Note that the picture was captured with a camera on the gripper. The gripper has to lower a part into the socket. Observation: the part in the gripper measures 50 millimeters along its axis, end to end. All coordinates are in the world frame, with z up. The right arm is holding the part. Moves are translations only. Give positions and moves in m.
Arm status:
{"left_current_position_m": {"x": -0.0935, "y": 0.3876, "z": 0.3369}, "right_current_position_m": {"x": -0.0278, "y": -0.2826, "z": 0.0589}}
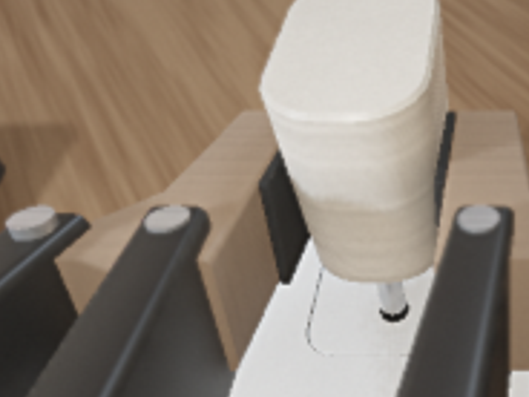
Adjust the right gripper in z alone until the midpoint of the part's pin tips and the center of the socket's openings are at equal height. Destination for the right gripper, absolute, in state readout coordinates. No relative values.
{"x": -0.0278, "y": -0.2826, "z": 0.0578}
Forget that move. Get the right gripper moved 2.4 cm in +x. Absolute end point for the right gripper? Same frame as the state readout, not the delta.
{"x": -0.0038, "y": -0.2826, "z": 0.0589}
